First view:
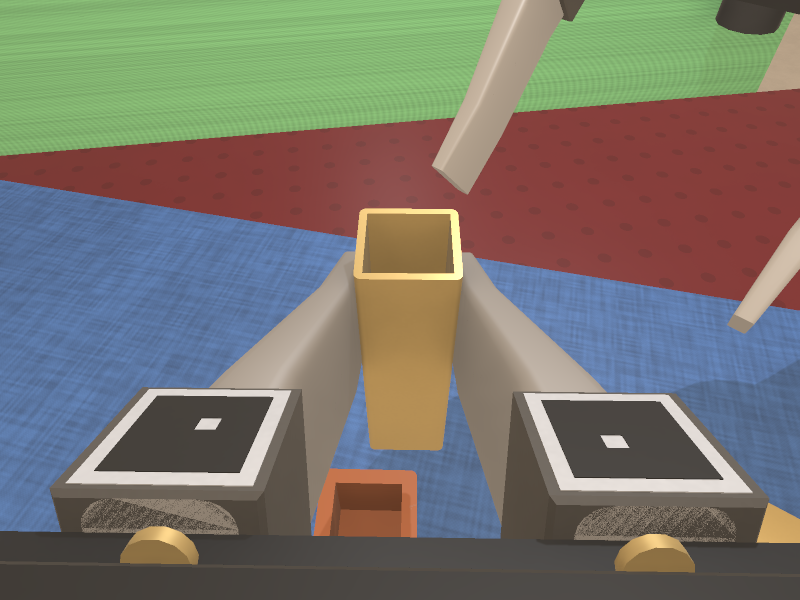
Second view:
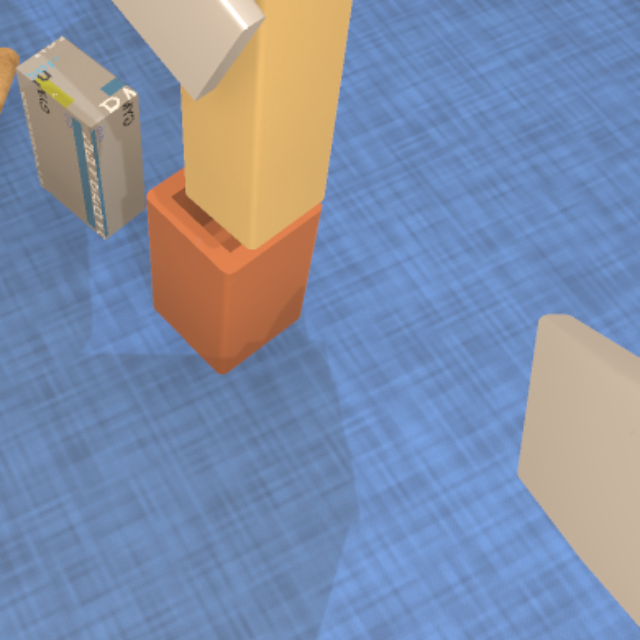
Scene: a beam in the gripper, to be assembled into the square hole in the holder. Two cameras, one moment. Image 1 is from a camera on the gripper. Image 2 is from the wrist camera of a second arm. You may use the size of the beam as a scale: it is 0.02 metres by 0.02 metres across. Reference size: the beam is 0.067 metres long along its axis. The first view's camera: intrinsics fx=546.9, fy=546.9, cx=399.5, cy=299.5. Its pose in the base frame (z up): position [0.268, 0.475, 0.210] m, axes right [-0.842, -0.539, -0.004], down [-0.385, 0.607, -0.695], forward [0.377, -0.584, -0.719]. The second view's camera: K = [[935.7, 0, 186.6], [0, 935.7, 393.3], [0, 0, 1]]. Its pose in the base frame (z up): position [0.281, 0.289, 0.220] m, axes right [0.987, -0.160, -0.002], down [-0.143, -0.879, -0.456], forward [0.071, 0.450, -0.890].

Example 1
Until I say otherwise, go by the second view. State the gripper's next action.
Shift the beam 4.3 mm left and 20.3 mm farther from the camera. Then push it straight in.
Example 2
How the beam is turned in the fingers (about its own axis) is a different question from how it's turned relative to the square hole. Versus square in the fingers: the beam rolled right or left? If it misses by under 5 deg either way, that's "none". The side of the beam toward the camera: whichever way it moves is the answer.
none
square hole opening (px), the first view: [366, 516]
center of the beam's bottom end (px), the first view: [406, 417]
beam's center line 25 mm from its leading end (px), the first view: [407, 367]
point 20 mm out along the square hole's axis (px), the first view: [363, 486]
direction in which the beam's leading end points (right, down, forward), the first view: [0.00, 0.66, 0.75]
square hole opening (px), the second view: [234, 200]
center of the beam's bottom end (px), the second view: [254, 194]
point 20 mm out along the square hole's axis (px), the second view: [238, 140]
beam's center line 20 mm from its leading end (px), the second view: [258, 118]
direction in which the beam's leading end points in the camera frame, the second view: [0.03, 0.48, 0.87]
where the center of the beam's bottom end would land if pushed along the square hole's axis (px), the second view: [246, 274]
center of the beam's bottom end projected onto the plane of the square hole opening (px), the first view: [406, 463]
